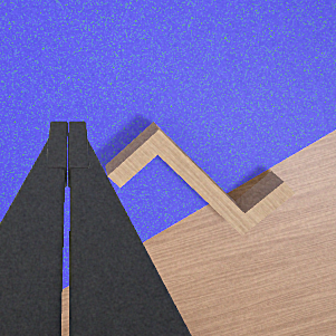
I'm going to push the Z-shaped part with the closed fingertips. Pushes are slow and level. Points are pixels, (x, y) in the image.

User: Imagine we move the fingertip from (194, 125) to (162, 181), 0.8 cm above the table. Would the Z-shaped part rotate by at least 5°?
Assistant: Yes
